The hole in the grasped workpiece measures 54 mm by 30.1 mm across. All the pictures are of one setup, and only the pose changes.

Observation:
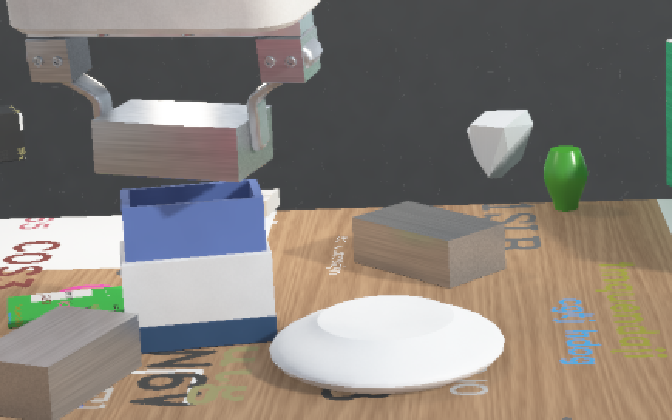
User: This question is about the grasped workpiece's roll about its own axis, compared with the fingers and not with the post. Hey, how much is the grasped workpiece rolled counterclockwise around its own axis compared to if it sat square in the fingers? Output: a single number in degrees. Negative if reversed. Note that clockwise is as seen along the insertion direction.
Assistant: 0

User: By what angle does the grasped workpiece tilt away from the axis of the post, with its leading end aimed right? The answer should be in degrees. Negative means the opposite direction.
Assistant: 0

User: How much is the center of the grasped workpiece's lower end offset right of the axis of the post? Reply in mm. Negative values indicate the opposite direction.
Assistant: -1.4

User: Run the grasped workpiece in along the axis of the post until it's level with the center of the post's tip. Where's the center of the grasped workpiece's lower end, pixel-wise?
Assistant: [187, 198]

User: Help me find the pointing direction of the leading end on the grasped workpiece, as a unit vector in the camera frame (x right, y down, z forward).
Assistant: [0.03, 0.97, 0.24]

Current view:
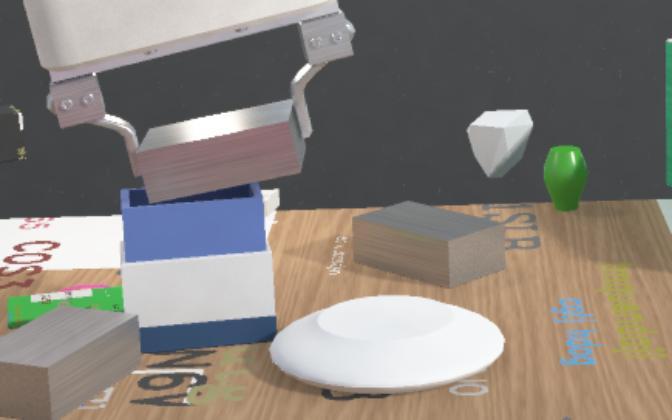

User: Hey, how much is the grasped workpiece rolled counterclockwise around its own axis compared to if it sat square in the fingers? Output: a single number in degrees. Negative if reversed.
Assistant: -10

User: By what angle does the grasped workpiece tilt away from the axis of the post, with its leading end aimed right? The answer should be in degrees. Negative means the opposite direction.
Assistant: 10

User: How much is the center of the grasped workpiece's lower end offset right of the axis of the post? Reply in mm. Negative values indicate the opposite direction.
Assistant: 15.2

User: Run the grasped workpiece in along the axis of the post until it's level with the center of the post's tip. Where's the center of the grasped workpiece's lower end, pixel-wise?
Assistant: [230, 190]

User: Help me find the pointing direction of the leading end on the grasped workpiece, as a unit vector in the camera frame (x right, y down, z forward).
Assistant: [0.22, 0.95, 0.24]

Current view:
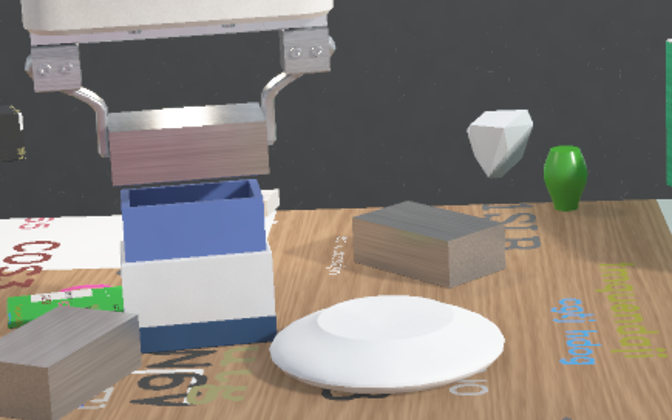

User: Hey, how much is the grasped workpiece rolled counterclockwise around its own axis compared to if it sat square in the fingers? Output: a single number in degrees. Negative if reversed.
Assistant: 0

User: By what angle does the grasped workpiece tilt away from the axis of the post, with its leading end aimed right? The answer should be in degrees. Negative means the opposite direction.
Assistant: 0

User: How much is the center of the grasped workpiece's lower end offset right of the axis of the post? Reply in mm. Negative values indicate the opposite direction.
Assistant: 0.0

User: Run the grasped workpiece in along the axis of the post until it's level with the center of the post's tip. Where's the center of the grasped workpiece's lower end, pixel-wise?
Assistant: [190, 193]

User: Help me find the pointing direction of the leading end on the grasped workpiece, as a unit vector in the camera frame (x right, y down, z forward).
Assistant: [0.04, 0.98, 0.21]

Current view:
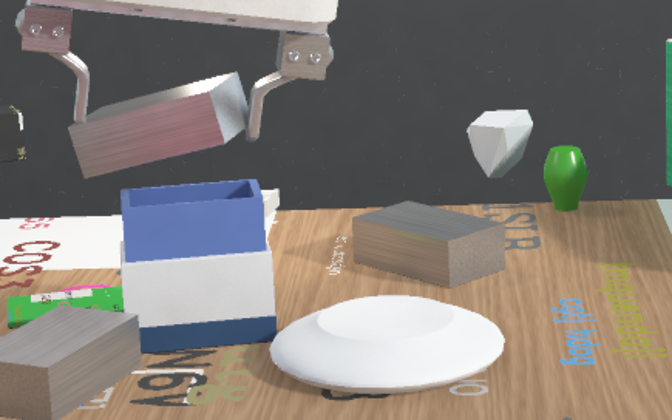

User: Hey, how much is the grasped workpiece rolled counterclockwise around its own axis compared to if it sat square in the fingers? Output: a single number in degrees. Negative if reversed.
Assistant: -24

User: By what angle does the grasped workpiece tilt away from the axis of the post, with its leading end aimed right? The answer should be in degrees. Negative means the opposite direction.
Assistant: 13

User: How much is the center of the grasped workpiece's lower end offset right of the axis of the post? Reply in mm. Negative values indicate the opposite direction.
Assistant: -6.9

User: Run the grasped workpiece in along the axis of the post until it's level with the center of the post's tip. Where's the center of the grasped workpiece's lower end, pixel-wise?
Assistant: [172, 194]

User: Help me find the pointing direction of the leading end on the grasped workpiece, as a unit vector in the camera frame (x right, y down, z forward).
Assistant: [0.28, 0.95, 0.16]

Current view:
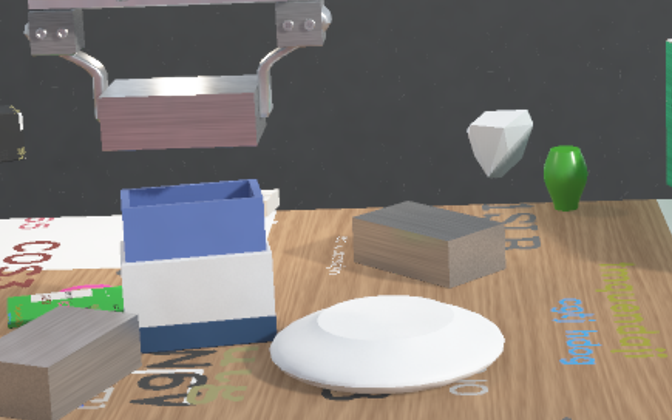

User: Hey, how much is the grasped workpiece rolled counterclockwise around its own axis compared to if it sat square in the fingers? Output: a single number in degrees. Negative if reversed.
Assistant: 0

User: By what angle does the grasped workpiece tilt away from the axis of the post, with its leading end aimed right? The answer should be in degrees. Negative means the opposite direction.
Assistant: 0

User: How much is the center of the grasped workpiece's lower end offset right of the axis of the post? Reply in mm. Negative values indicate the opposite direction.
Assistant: -0.4

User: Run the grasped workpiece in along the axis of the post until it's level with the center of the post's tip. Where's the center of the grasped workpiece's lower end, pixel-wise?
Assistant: [189, 189]

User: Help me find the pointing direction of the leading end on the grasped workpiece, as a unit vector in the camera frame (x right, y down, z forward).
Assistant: [0.04, 0.98, 0.21]

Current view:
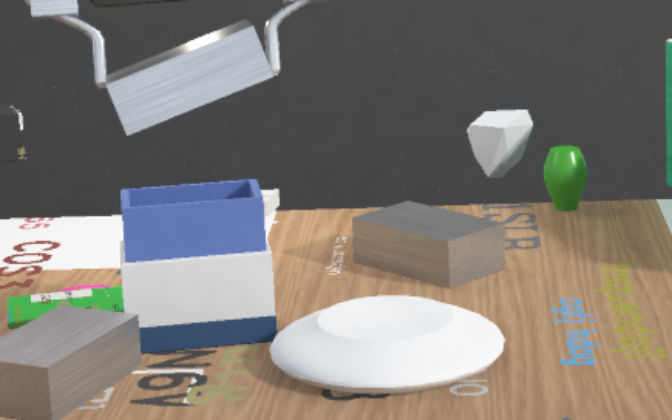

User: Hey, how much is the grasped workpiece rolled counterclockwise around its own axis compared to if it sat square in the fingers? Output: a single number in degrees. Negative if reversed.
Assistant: -1

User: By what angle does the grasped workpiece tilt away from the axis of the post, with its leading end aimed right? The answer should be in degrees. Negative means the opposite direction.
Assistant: 18

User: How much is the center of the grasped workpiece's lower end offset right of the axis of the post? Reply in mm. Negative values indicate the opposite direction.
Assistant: 5.2

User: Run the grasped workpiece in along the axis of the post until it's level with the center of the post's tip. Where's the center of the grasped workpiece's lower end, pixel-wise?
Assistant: [204, 192]

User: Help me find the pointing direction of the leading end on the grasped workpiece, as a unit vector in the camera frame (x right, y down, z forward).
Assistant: [0.36, 0.92, 0.17]

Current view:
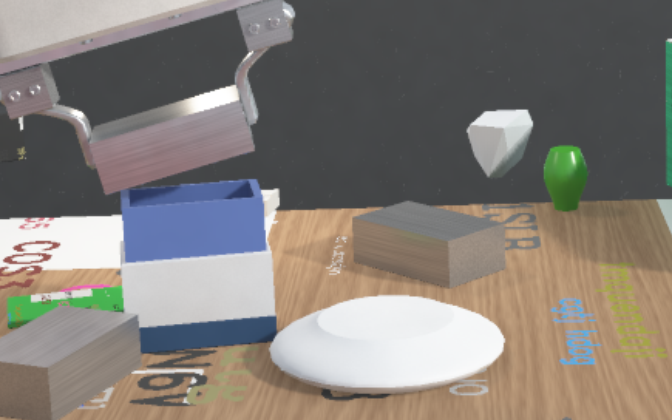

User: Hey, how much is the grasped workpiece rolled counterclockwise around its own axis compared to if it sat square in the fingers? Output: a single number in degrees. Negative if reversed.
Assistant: 5

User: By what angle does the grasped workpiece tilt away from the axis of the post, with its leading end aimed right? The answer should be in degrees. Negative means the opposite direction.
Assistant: 13

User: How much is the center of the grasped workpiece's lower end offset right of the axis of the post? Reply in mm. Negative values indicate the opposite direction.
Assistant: -3.0

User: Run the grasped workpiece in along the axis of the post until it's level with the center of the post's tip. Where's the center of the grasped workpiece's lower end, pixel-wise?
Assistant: [182, 189]

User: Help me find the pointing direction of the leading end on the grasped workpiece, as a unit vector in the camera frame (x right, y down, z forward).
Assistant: [0.27, 0.94, 0.20]
